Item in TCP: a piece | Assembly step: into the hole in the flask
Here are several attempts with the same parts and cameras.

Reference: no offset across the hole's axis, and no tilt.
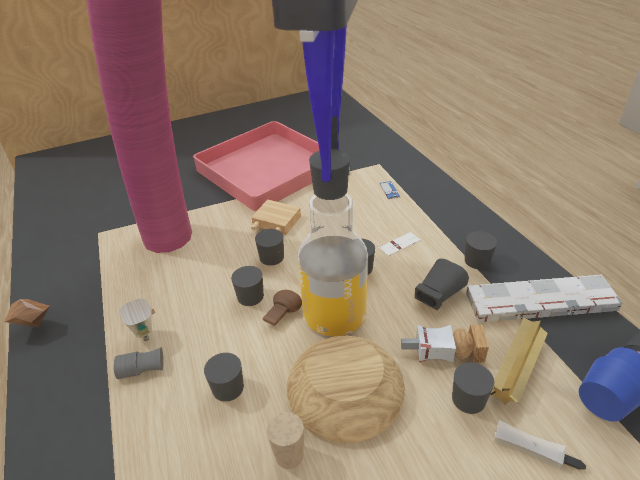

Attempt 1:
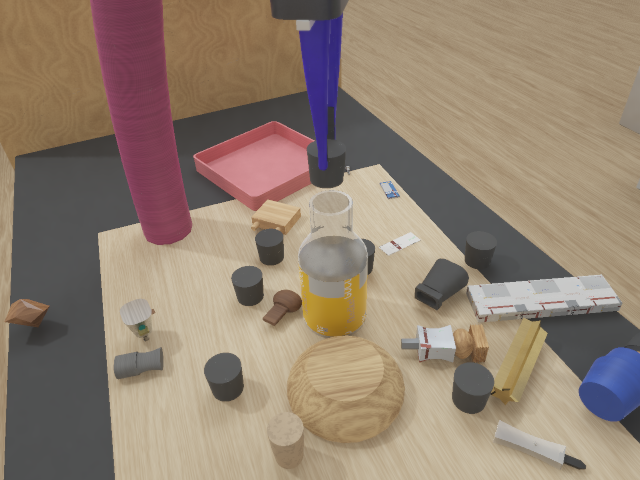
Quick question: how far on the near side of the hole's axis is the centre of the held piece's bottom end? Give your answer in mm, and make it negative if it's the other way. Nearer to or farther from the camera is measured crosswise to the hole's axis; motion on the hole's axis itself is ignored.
-14.8
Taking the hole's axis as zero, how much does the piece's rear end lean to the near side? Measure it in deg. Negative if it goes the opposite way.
-1
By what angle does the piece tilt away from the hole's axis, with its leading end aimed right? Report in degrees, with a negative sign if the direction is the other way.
-1

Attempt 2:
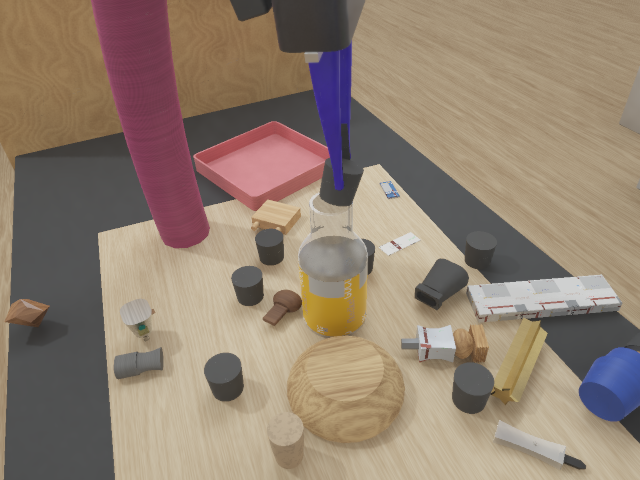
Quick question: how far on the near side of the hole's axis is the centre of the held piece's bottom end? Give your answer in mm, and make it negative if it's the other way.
3.7
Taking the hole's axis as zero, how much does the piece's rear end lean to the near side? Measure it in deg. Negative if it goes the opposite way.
-10
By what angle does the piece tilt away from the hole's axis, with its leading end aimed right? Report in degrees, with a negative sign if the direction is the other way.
-15

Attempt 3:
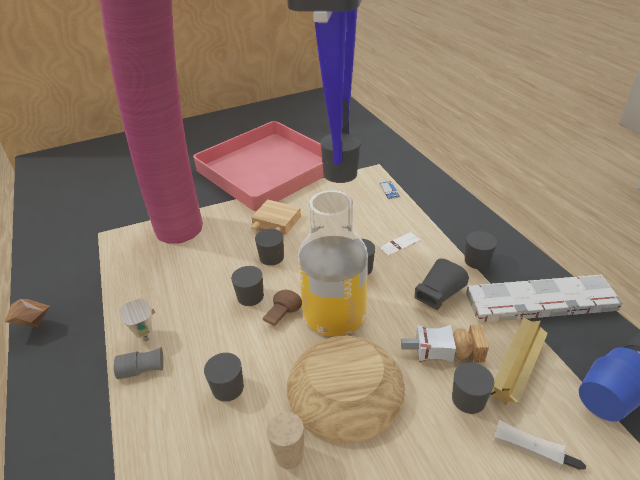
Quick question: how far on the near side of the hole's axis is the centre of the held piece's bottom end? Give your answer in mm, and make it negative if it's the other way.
-12.4
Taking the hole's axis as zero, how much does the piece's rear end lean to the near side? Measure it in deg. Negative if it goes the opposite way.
-2
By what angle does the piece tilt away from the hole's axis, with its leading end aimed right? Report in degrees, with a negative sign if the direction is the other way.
-1

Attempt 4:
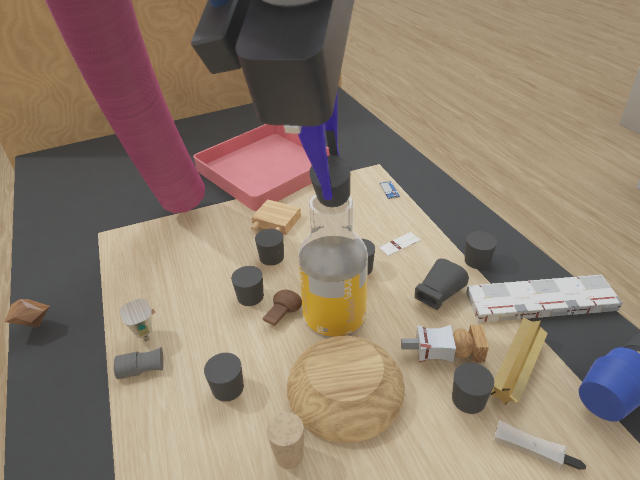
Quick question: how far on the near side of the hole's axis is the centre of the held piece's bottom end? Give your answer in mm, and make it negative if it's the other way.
0.1
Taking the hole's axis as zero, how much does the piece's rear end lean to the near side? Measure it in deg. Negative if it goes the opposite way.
20
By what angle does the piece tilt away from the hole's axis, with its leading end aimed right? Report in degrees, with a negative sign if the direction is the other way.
5

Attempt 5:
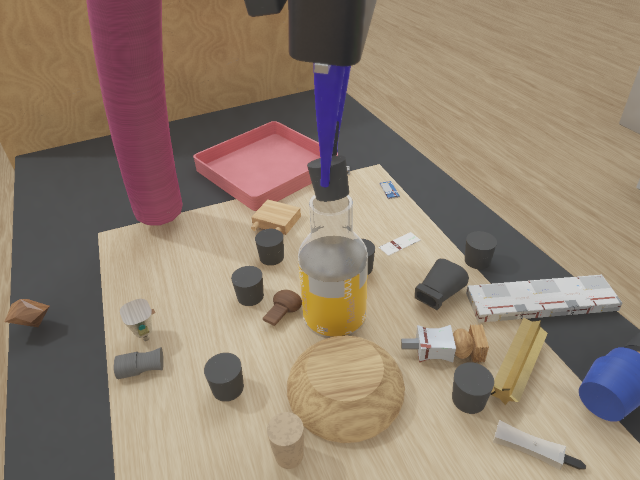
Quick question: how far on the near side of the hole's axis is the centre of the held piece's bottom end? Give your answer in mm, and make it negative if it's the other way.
-1.8
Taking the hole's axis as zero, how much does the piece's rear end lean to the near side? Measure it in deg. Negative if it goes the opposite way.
-16
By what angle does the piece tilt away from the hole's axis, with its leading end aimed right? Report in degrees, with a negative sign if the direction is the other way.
9

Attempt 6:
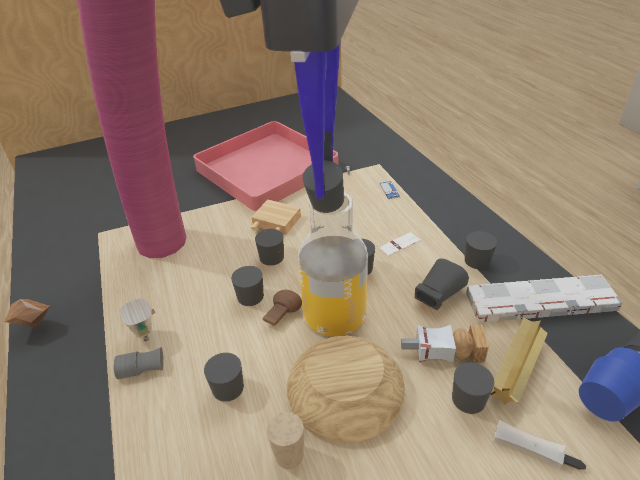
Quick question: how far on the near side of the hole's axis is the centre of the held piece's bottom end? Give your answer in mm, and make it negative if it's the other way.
2.9
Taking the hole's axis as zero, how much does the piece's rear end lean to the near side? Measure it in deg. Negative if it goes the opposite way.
15
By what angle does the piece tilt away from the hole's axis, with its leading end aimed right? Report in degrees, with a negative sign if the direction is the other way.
6

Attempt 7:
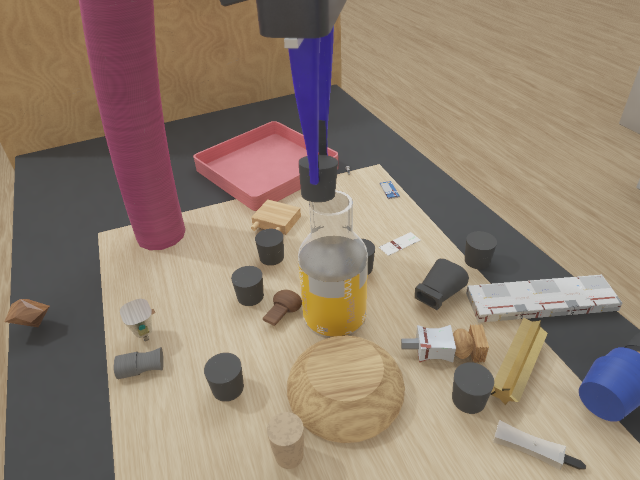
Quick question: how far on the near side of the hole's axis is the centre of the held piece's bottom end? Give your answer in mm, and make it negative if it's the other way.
-1.3
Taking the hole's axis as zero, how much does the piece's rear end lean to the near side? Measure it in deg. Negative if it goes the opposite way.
-9
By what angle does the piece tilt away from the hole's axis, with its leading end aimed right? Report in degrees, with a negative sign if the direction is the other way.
-3
